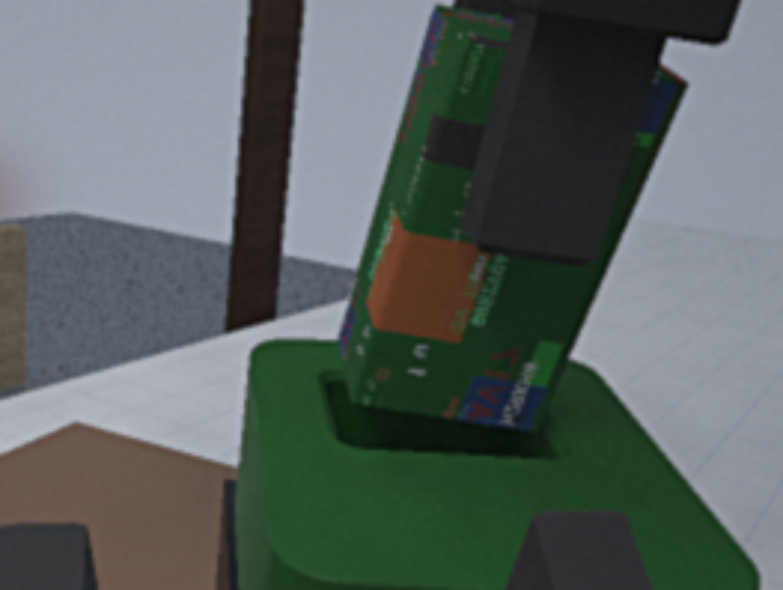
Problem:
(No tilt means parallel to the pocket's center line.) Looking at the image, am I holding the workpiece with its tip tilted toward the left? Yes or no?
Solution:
Yes

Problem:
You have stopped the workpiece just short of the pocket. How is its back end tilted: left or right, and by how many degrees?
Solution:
Right, 8°

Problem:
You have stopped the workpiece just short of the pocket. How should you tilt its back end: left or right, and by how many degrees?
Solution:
Left, 8°

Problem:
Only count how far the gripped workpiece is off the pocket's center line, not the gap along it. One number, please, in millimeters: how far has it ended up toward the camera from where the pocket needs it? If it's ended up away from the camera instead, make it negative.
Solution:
-5.8 mm

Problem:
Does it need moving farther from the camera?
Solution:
No.

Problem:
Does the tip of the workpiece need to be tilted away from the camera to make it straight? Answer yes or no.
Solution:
no

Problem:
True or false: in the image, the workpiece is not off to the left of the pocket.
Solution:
False
